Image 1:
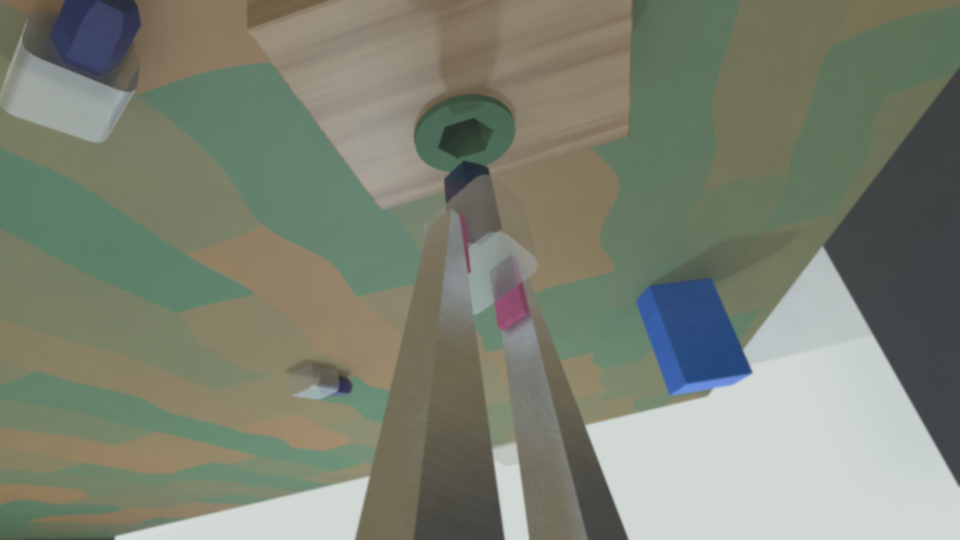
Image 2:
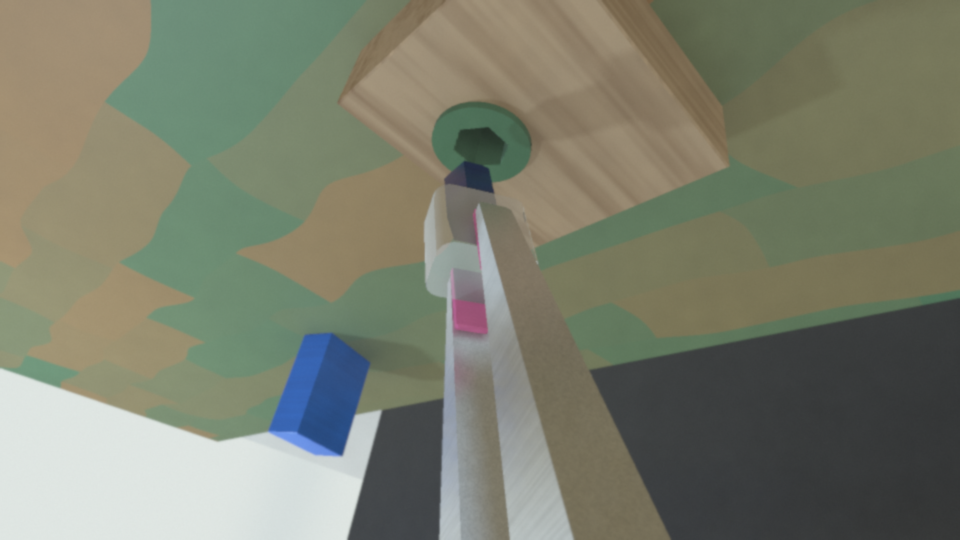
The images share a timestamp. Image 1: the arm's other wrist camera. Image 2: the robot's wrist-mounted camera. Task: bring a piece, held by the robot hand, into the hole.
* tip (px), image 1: (468, 175)
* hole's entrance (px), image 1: (465, 139)
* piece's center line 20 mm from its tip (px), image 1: (473, 210)
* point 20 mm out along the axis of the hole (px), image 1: (476, 186)
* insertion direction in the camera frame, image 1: [-0.19, -0.87, 0.46]
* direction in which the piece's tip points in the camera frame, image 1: [-0.09, -0.66, 0.74]
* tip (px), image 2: (468, 175)
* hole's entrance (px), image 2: (480, 147)
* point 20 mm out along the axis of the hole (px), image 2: (470, 191)
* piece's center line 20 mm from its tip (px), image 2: (473, 211)
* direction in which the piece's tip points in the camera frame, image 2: [-0.09, -0.66, 0.74]
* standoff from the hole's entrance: 14 mm
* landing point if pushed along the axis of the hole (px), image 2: (475, 145)
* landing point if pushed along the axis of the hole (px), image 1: (460, 142)
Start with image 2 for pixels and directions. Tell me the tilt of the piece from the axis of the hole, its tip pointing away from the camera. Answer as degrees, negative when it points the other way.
17
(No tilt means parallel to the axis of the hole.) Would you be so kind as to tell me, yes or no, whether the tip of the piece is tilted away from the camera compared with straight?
Yes
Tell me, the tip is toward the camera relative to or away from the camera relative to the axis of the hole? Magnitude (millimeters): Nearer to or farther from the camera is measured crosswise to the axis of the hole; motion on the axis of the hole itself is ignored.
1 mm toward
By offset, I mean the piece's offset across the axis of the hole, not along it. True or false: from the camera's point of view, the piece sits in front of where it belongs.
True
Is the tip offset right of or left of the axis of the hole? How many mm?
2 mm left
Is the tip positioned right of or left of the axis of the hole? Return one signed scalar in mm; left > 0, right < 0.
2
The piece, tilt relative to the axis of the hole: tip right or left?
left
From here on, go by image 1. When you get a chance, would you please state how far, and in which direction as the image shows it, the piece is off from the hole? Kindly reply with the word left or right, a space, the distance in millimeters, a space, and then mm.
left 2 mm
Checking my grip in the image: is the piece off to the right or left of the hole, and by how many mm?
Left, 2 mm
